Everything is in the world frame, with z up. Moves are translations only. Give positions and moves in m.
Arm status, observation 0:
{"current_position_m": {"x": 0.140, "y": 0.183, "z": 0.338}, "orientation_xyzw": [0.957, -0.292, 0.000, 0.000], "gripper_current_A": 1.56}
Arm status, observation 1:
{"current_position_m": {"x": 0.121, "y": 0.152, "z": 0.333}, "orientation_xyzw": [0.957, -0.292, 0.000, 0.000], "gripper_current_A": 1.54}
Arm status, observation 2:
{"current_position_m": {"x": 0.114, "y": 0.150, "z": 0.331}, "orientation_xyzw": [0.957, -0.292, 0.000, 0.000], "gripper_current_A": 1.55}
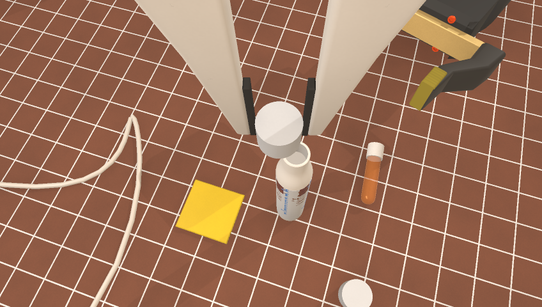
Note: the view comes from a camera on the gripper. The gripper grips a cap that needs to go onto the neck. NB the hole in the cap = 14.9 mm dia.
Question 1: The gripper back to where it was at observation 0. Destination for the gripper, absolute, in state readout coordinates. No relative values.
{"x": 0.140, "y": 0.183, "z": 0.338}
